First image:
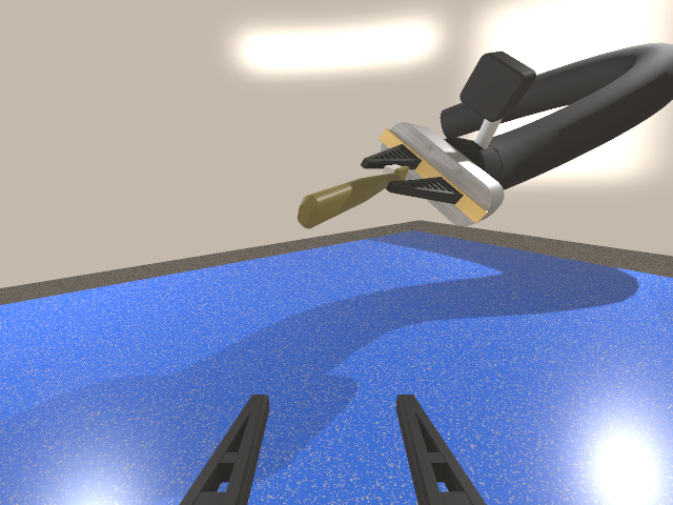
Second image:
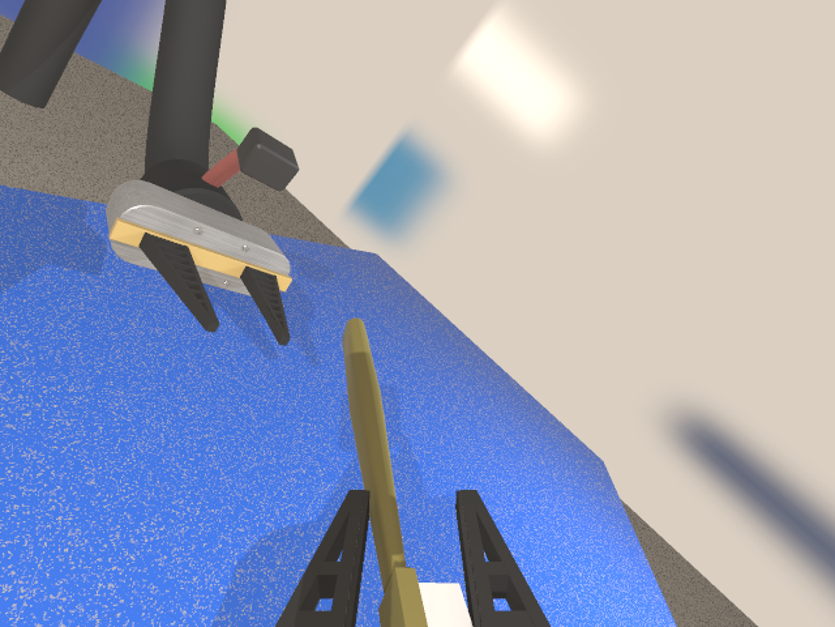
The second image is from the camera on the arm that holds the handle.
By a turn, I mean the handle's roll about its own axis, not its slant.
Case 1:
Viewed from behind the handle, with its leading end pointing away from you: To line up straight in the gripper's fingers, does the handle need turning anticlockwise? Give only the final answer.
Yes
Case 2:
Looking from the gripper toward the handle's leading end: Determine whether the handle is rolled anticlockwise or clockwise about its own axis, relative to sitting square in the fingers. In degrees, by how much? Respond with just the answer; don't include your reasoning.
Clockwise, 18°
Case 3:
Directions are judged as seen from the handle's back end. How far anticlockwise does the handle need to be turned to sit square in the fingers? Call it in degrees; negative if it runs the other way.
+18
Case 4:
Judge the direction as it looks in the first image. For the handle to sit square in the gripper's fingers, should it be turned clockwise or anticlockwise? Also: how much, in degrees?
Clockwise, 18°
